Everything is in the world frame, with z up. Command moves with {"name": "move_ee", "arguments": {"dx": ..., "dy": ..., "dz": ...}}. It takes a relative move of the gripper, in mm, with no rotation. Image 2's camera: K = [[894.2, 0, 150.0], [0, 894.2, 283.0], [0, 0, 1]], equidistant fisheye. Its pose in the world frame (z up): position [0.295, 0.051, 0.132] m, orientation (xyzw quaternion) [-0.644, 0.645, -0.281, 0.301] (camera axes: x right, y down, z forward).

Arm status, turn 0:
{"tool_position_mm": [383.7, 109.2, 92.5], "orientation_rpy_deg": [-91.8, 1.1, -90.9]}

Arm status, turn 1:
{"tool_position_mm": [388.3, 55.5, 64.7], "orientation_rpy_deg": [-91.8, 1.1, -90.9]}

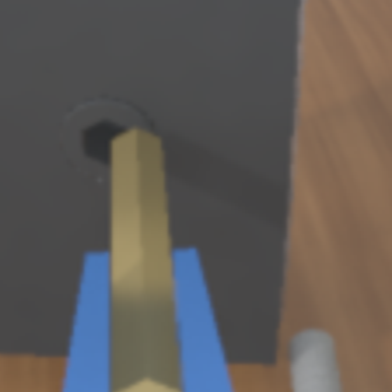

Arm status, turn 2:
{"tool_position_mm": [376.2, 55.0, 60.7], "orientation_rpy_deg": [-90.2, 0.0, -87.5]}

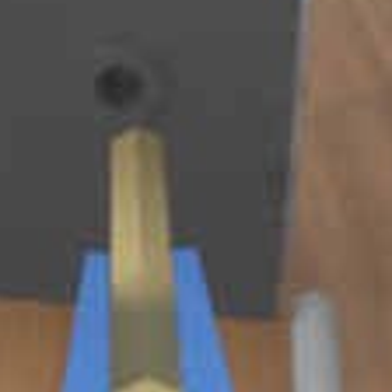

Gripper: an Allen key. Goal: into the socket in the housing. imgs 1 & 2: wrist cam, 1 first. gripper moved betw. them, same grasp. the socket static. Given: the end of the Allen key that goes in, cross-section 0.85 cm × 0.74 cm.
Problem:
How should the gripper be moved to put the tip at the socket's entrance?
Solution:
{"name": "move_ee", "arguments": {"dx": 14.8, "dy": 3.1, "dz": 2.7}}
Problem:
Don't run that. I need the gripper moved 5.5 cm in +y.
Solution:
{"name": "move_ee", "arguments": {"dx": 0.0, "dy": 55.0, "dz": 0.0}}
